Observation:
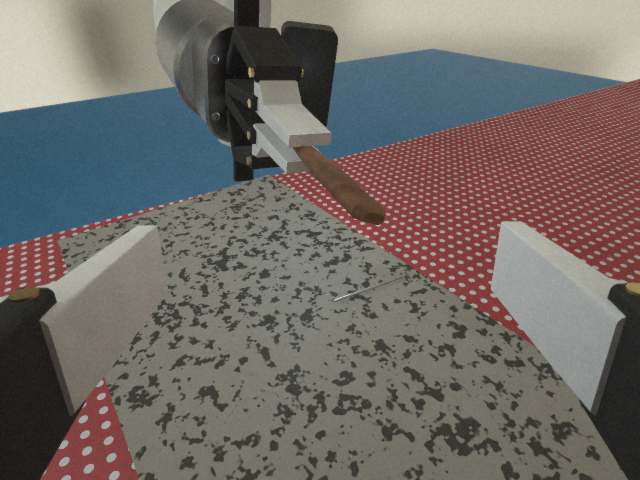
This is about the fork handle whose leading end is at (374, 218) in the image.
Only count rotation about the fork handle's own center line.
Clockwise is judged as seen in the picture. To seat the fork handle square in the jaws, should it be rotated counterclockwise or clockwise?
counterclockwise

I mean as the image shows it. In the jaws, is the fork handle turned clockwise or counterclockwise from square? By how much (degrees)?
clockwise, 22°
